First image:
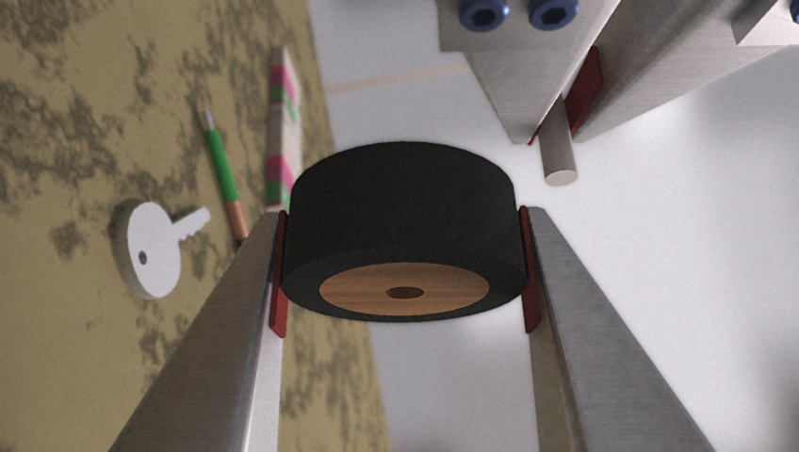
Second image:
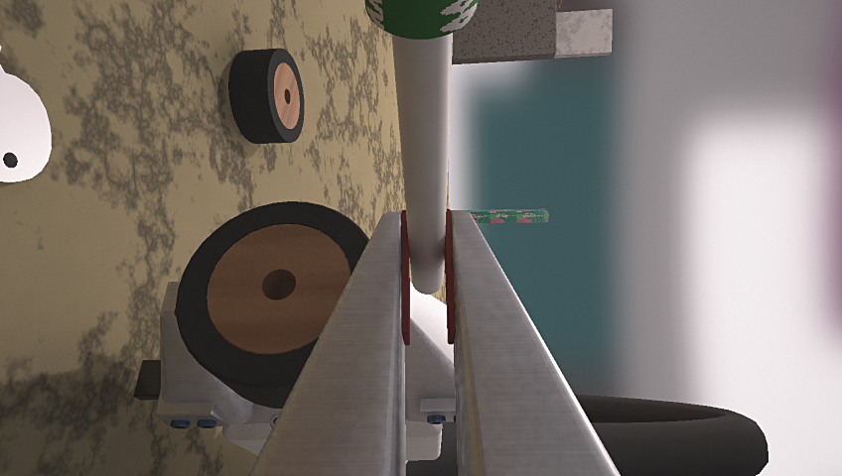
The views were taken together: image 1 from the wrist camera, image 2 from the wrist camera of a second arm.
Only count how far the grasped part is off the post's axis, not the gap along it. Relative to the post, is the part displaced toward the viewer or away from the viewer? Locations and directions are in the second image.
Away from the viewer

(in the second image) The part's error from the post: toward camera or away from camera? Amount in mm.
Away from camera, 11.8 mm.

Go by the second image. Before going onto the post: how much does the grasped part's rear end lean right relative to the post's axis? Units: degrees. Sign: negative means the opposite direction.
0

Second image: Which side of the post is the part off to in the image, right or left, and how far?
Left, 30.8 mm
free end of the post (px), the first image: (561, 178)
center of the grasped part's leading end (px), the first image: (402, 202)
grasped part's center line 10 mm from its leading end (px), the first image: (403, 246)
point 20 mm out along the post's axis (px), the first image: (577, 269)
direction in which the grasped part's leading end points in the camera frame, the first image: [-0.02, -0.90, 0.43]
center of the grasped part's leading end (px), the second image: (278, 284)
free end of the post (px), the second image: (427, 279)
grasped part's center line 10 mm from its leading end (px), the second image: (289, 302)
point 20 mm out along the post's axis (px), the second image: (428, 315)
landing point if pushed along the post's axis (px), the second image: (274, 276)
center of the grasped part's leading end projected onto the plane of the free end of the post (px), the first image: (402, 185)
